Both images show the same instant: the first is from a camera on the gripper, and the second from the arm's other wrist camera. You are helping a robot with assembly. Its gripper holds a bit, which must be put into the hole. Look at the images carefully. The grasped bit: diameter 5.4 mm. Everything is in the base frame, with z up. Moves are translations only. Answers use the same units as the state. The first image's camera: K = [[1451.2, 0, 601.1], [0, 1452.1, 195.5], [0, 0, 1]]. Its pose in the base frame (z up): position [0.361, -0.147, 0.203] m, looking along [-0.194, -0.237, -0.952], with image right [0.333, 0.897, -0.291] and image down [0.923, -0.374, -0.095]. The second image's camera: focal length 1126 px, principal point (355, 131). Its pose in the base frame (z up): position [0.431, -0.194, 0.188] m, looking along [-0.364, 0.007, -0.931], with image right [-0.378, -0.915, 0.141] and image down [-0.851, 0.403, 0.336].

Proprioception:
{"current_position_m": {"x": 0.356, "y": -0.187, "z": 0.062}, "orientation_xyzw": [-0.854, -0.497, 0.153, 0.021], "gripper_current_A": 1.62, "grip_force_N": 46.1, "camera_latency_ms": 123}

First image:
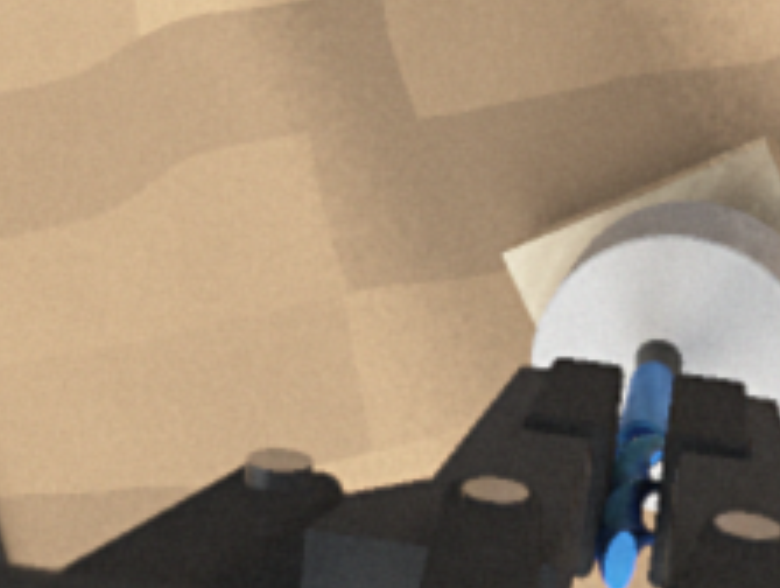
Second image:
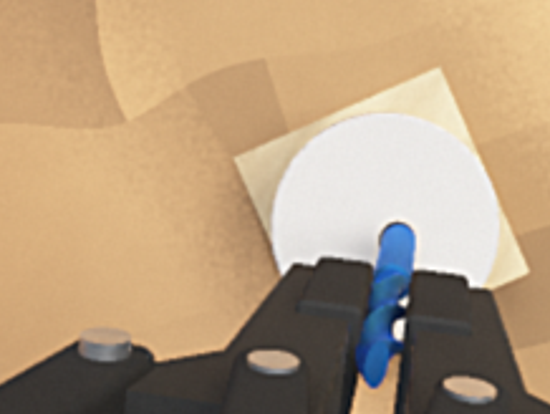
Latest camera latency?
123 ms

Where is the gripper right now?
{"x": 0.356, "y": -0.187, "z": 0.062}
